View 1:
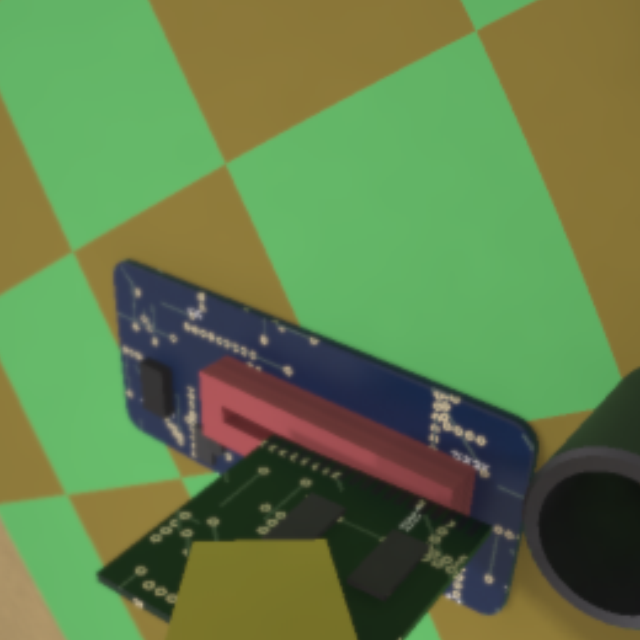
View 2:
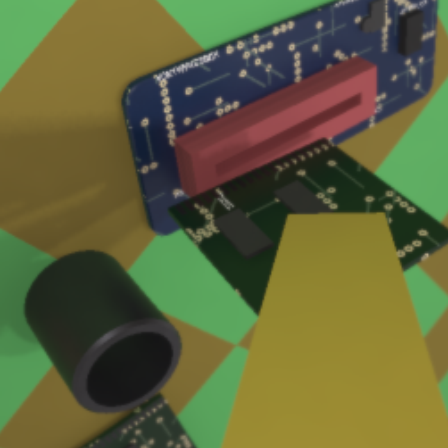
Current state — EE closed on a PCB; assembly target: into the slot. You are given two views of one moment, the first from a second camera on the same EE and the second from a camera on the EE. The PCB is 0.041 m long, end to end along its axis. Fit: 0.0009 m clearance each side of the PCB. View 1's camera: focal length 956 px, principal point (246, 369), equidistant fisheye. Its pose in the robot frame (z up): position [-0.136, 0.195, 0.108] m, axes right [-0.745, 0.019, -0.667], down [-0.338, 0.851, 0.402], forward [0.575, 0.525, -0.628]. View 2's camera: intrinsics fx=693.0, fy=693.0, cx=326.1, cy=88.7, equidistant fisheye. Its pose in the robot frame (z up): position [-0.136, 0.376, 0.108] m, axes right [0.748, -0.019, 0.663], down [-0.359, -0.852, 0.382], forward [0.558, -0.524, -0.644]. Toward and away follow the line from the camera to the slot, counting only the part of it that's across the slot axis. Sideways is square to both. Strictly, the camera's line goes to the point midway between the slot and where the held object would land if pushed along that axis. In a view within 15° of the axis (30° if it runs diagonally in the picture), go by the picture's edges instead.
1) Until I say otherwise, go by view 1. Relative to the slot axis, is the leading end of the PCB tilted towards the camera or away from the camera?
Away

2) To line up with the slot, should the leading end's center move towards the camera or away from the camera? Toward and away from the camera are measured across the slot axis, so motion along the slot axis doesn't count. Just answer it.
Away

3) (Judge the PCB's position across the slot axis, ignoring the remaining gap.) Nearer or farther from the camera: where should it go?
farther

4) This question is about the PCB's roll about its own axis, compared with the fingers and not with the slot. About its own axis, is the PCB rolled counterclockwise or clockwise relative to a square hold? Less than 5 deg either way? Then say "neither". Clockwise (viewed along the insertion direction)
neither

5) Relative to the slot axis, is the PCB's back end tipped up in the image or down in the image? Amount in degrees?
Down, 3 deg

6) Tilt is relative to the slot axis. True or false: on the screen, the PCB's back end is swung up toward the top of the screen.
False
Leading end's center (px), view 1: (377, 481)
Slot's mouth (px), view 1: (314, 459)
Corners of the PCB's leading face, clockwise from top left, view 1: (274, 433), (492, 524), (491, 533), (274, 441)
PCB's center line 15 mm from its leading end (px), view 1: (322, 534)
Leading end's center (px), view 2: (249, 173)
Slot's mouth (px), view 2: (293, 132)
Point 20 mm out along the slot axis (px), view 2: (356, 174)
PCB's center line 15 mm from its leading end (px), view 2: (290, 210)
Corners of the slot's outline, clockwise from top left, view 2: (215, 164), (361, 91), (361, 104), (217, 177)
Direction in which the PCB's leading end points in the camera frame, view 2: [-0.61, -0.40, 0.68]
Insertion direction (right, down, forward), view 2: [-0.66, -0.38, 0.64]
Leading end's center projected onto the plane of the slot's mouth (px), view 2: (245, 170)
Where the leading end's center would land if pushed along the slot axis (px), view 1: (383, 476)

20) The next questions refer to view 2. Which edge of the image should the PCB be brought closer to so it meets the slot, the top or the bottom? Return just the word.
top

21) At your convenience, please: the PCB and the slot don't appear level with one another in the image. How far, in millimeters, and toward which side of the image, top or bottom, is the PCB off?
Toward the bottom, 12.6 mm
